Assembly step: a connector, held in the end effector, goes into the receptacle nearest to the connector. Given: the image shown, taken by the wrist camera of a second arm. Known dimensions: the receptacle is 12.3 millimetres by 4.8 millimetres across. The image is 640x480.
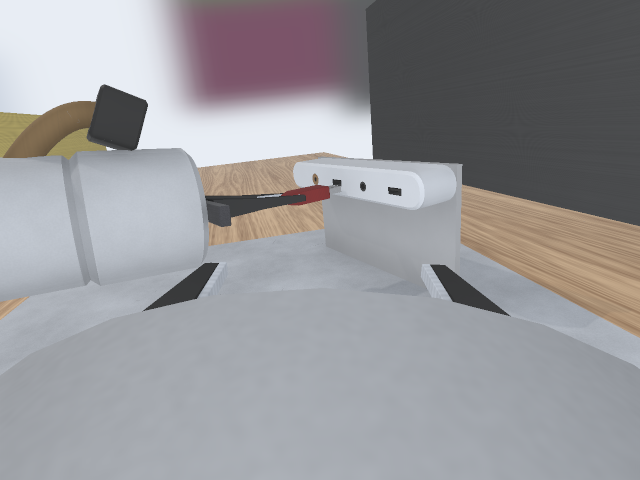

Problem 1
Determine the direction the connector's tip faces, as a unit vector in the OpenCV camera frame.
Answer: [0.86, -0.24, 0.44]
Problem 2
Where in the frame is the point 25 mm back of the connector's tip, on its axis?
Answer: (309, 194)
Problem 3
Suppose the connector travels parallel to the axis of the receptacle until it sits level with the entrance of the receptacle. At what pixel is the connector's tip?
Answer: (339, 187)
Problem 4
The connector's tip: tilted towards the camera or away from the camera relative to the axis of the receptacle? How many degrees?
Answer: Towards, 1°
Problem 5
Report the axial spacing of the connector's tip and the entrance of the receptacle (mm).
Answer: 2.1 mm
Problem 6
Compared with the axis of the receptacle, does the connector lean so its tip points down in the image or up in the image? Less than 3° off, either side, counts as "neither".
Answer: neither
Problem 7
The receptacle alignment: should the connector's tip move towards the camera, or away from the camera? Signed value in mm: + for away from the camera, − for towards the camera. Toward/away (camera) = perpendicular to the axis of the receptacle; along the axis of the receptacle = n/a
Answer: 1.5
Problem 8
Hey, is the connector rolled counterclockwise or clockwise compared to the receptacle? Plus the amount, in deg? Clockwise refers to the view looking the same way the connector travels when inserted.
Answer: Can't tell exactly from this view: probably between 18° clockwise and 10° counterclockwise. A closer look or another angle would help.
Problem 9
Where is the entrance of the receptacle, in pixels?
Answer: (337, 182)
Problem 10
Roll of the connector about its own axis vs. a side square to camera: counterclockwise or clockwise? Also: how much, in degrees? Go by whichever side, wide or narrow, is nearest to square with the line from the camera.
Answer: Hard to tell from this view: somewhere between 20° clockwise and 8° counterclockwise. A closer look or another angle would help.
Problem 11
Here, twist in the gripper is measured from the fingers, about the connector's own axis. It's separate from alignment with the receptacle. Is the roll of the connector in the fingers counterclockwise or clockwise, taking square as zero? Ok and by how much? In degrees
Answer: Unclear from this view: somewhere between 15° clockwise and 13° counterclockwise. A closer look or another angle would help.
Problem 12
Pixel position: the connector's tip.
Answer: (336, 188)
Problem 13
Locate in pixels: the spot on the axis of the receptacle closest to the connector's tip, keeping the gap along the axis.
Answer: (334, 183)
